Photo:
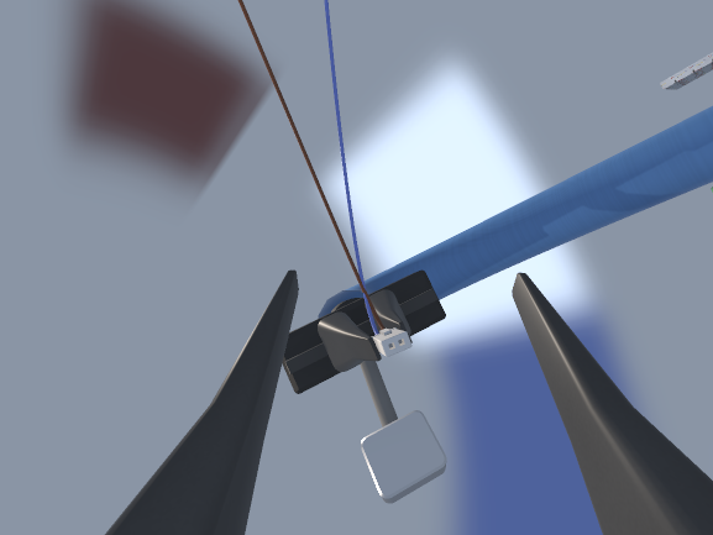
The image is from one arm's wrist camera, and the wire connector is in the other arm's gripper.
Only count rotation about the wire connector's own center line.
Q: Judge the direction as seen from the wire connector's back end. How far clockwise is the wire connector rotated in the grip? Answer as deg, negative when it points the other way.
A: -5
